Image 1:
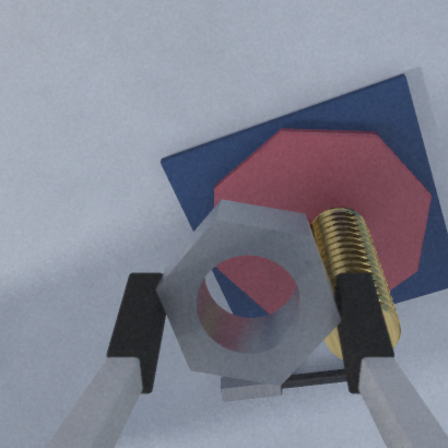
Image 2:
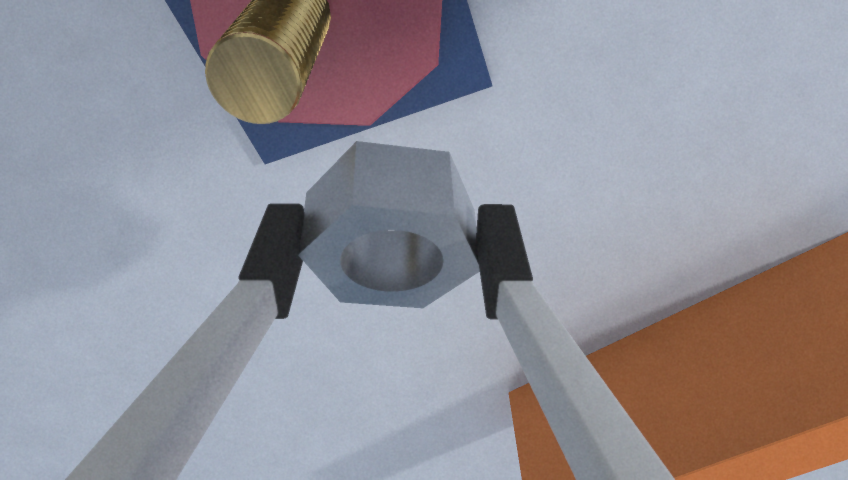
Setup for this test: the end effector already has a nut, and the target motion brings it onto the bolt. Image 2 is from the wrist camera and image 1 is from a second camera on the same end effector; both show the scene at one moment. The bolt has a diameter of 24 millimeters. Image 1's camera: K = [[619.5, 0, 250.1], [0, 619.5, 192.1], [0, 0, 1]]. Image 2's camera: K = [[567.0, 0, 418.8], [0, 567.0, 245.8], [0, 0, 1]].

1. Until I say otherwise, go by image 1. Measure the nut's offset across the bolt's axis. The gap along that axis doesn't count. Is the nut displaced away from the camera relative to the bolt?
No

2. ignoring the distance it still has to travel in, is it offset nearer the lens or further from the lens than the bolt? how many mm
nearer the lens, 33 mm

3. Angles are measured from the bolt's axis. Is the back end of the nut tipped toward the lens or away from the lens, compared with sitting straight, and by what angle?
Toward the lens, 14°

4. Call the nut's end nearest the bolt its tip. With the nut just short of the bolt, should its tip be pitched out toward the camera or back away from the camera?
Out toward the camera

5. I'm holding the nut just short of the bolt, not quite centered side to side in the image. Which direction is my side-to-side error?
Leftward.

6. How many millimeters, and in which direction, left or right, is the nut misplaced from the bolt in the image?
29 mm, left

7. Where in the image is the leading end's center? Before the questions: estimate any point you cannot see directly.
(250, 274)

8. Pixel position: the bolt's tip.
(363, 335)

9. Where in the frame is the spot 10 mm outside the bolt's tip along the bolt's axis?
(368, 358)

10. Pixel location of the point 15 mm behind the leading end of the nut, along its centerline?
(249, 296)

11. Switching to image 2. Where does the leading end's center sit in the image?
(392, 200)

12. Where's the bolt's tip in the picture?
(252, 81)

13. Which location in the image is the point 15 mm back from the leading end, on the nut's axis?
(392, 245)

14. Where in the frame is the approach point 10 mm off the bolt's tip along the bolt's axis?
(242, 98)

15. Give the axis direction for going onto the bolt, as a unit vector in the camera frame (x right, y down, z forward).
[0.00, -0.61, 0.79]

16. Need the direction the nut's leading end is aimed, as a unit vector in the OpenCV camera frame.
[-0.03, -0.79, 0.62]

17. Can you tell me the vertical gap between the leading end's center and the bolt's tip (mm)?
9

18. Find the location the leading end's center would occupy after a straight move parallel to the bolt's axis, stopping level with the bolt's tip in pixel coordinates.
(393, 181)

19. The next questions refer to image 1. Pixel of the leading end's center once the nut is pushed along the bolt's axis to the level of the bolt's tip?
(250, 255)
